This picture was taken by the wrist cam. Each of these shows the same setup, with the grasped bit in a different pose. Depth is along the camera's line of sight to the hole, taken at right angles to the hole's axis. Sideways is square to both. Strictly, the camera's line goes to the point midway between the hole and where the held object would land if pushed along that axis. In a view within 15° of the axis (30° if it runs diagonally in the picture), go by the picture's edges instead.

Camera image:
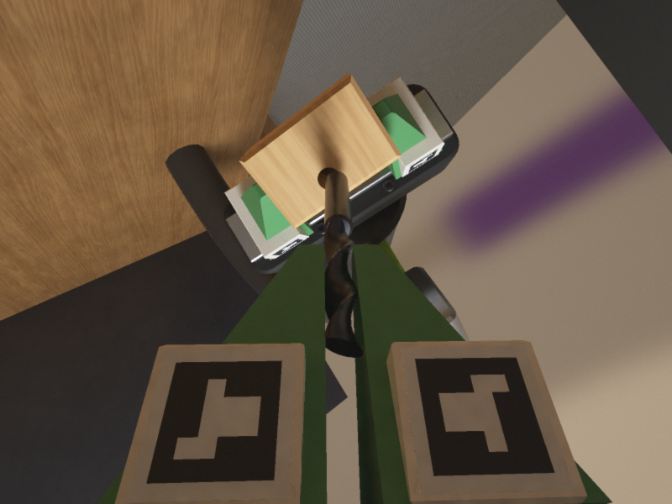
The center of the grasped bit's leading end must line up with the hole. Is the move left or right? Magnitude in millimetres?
Left, 2 mm
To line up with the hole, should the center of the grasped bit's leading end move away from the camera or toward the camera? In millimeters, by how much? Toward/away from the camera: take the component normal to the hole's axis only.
0 mm
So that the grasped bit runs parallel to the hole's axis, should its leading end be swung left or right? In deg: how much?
Left, 1.0°
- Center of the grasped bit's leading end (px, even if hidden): (336, 181)
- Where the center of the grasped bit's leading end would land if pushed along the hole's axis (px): (336, 178)
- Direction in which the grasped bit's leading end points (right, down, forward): [-0.02, -0.50, 0.87]

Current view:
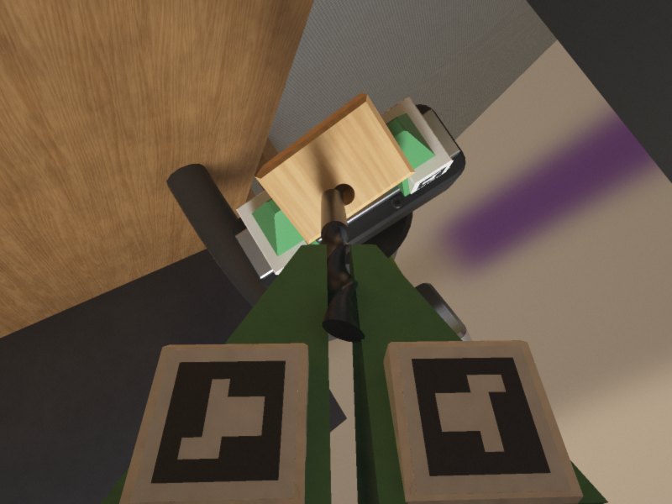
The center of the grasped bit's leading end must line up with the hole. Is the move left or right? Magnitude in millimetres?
Right, 4 mm
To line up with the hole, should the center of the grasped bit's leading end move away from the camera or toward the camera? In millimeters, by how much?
0 mm
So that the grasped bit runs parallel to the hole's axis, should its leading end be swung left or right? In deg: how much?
0.0°
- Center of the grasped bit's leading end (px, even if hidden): (332, 199)
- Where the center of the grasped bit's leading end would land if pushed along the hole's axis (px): (331, 197)
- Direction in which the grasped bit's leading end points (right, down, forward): [-0.04, -0.39, 0.92]

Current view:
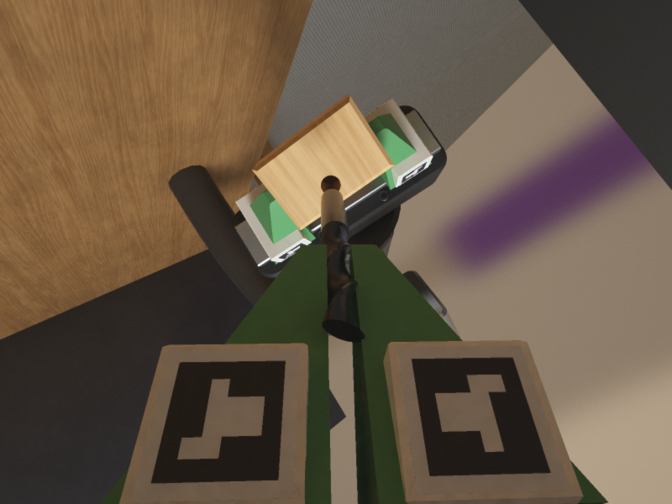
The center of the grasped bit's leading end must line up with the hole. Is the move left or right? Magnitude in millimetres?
0 mm
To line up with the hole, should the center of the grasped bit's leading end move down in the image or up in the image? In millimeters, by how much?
0 mm
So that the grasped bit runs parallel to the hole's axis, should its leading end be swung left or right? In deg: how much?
0.0°
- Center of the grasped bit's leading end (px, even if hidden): (332, 199)
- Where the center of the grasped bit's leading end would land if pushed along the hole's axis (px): (330, 185)
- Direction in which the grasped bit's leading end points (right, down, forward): [-0.04, -0.39, 0.92]

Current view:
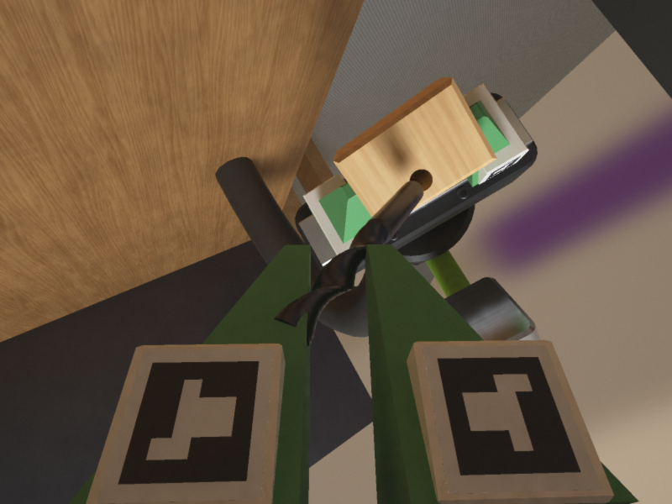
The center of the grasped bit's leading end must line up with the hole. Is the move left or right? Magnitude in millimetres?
Right, 3 mm
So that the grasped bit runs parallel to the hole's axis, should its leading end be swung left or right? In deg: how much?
Left, 20.4°
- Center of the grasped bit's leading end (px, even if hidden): (412, 191)
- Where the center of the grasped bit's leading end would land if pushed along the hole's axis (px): (410, 185)
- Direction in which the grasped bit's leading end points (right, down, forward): [0.42, -0.42, 0.81]

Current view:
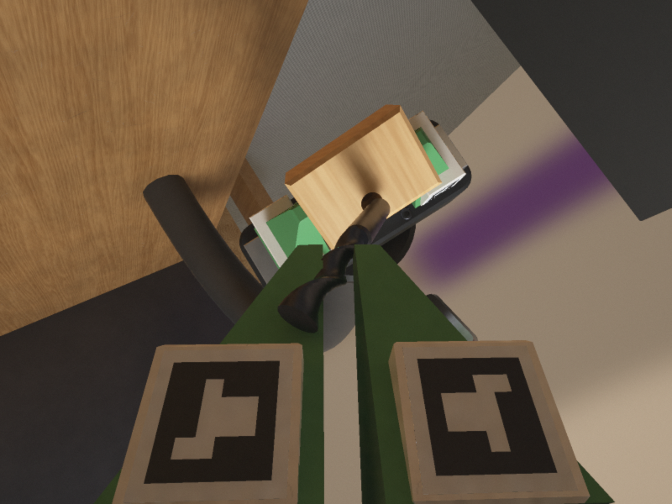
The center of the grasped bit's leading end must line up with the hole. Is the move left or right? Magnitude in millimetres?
Left, 2 mm
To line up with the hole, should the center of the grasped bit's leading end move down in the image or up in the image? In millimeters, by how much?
Up, 1 mm
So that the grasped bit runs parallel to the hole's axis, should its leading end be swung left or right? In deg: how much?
Left, 21.4°
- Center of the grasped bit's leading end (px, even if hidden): (379, 208)
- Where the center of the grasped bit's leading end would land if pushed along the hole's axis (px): (377, 205)
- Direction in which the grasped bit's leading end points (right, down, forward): [0.26, -0.32, 0.91]

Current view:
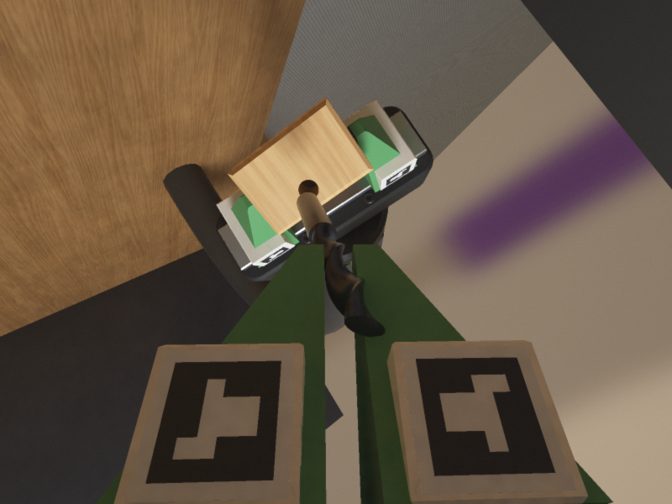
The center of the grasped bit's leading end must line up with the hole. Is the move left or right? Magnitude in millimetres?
0 mm
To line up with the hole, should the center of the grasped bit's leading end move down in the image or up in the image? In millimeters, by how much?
0 mm
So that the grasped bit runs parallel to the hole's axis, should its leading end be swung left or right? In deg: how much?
Right, 8.7°
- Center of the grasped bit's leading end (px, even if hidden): (307, 202)
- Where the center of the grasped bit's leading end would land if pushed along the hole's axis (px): (308, 189)
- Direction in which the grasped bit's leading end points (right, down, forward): [-0.19, -0.36, 0.91]

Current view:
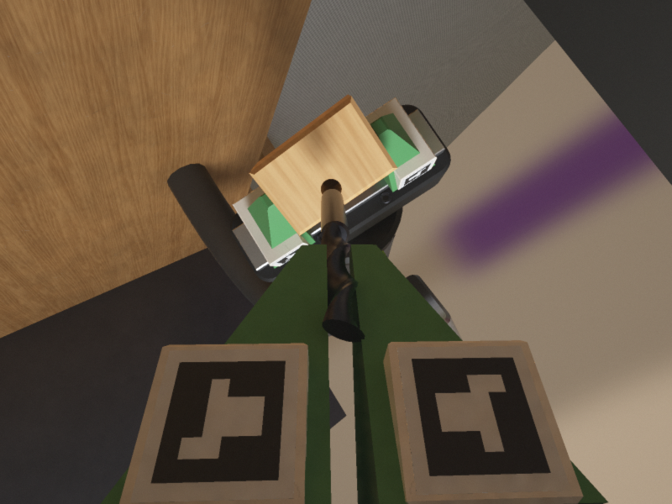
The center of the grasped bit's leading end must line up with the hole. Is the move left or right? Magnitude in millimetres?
0 mm
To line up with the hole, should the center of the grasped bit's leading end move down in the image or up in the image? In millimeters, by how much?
0 mm
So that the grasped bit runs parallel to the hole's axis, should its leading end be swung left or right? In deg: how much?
0.0°
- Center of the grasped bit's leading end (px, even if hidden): (332, 199)
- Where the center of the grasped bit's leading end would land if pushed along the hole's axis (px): (331, 189)
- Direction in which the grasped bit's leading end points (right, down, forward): [-0.04, -0.39, 0.92]

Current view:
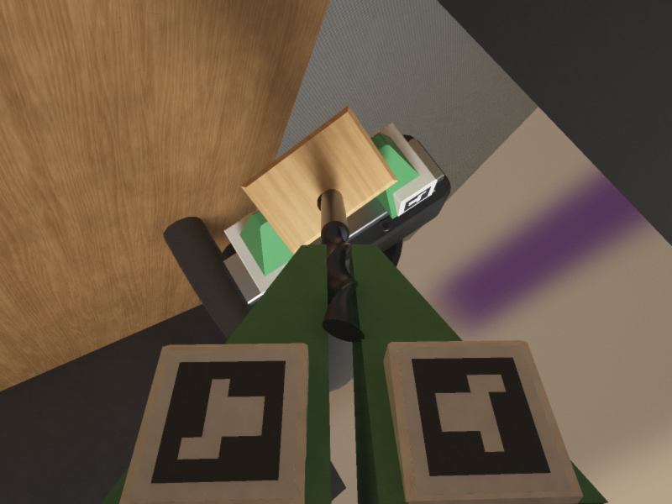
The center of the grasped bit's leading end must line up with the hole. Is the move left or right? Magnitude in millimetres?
Left, 1 mm
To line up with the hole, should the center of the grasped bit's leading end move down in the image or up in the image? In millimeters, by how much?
Down, 1 mm
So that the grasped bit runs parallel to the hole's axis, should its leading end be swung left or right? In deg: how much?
Left, 0.6°
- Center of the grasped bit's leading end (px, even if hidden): (332, 199)
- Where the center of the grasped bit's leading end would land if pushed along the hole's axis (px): (331, 198)
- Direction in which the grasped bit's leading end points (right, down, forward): [-0.04, -0.39, 0.92]
